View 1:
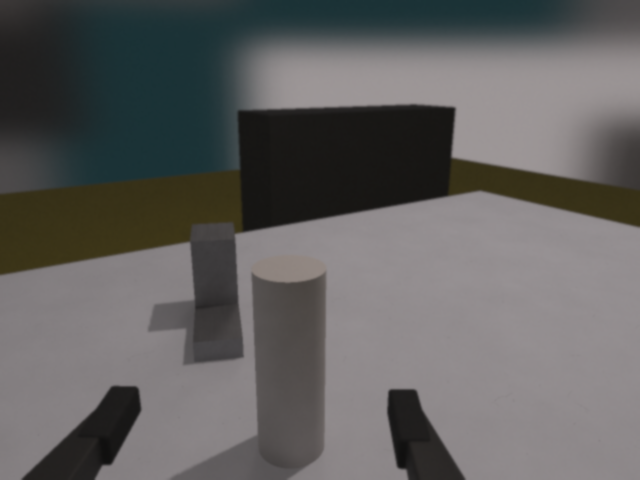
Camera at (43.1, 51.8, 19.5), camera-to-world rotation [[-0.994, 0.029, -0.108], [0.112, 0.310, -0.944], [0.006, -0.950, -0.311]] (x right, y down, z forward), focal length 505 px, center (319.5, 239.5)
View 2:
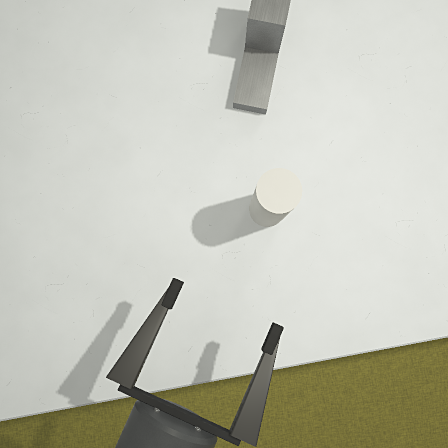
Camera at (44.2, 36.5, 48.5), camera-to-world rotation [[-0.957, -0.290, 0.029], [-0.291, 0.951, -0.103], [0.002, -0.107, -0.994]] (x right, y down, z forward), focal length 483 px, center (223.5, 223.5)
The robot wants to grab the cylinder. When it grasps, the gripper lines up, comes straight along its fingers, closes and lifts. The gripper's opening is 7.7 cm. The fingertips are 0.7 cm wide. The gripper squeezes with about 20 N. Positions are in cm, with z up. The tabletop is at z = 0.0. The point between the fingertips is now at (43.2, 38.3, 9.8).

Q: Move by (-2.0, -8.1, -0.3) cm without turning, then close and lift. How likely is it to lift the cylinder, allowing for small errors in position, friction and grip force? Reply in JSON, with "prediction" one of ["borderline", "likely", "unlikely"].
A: {"prediction": "unlikely"}

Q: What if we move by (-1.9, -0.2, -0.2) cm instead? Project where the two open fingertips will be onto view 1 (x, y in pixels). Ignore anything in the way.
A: (203, 397) and (443, 399)

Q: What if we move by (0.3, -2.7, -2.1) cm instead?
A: (153, 403) and (359, 405)

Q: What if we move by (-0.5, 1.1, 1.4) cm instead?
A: (144, 379) and (414, 382)

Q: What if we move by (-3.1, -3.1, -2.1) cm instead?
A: (244, 392) and (442, 394)

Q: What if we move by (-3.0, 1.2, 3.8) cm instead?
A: (228, 299) and (511, 302)
